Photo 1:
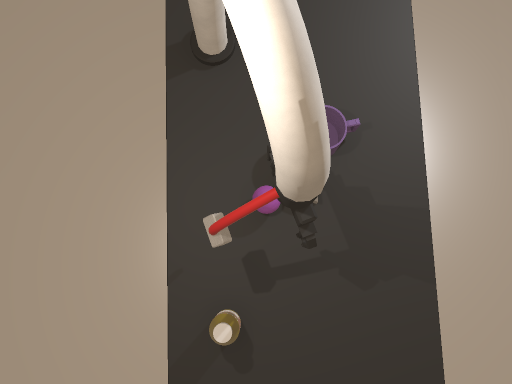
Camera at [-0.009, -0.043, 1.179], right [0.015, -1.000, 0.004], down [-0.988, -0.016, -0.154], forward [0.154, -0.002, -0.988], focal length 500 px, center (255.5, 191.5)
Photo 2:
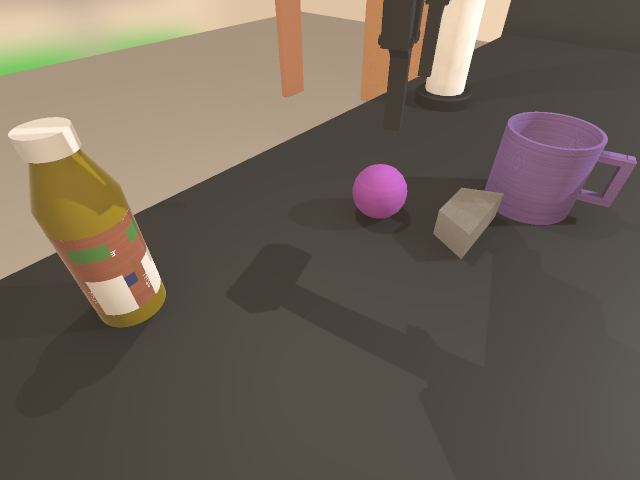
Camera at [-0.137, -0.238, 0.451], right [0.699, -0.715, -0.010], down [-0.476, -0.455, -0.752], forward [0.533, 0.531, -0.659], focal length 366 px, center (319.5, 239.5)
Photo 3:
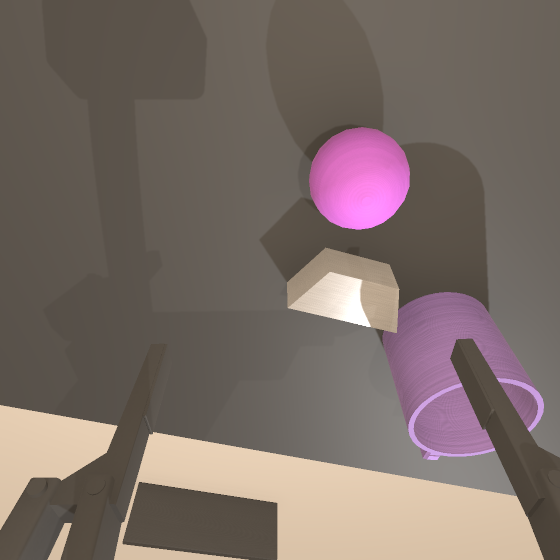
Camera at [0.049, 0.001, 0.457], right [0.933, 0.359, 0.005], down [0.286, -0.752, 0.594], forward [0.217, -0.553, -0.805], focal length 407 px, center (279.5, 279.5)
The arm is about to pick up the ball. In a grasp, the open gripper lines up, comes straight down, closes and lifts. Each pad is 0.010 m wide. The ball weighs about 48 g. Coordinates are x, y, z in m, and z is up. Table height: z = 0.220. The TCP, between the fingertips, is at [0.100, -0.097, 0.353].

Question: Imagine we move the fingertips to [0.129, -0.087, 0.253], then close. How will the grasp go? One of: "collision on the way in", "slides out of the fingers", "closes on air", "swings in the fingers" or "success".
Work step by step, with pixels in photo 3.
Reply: Open fingertips: [262, 224] and [445, 221]
Their height above the table: 0.033 m
Way in: clear.
The fingers overlap it by 0.014 m from their tips.
They meet a corner or a slope.
That's too steep for friction to hold.
Answer: slides out of the fingers

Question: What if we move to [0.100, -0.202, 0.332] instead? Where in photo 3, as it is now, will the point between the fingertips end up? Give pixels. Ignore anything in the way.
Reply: [232, 448]

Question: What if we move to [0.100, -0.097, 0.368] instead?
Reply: [314, 384]

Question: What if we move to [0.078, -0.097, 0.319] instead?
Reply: [259, 280]

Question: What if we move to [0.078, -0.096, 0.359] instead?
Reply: [255, 348]

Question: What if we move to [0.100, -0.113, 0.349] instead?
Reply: [294, 372]

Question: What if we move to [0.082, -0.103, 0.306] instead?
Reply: [262, 274]

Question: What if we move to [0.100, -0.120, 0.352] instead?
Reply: [287, 388]

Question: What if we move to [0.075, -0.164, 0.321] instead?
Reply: [209, 379]
